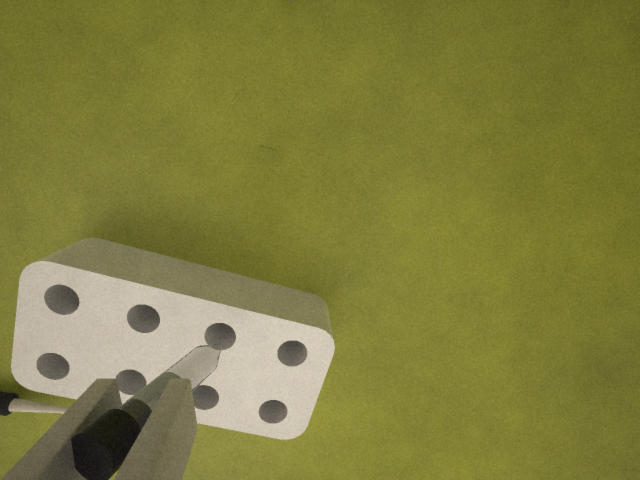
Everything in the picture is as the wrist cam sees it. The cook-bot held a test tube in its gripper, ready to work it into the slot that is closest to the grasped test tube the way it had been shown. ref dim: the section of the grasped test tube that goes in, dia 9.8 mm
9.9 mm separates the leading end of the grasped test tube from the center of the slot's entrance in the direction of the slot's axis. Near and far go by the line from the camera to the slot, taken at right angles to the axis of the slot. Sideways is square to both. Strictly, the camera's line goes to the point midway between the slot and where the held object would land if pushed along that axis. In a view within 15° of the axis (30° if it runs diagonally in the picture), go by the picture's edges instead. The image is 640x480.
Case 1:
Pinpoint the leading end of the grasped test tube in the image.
[218, 347]
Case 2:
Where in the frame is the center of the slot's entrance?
[220, 336]
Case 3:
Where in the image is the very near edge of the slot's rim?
[225, 323]
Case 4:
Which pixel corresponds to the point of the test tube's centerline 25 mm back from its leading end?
[170, 388]
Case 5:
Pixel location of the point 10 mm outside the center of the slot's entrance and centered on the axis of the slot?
[214, 352]
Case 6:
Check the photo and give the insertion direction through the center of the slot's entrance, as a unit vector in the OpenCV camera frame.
[-0.06, -0.27, 0.96]
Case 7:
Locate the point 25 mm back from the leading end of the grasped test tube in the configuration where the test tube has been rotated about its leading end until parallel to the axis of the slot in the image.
[199, 397]
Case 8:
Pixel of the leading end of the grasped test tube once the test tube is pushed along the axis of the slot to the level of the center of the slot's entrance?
[224, 332]
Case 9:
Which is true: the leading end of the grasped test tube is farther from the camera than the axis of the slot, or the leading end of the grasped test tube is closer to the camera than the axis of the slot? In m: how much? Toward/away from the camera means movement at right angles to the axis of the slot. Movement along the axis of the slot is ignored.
0.0025 m closer
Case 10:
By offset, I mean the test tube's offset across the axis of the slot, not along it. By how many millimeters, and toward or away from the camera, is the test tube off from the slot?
2.5 mm toward the camera.
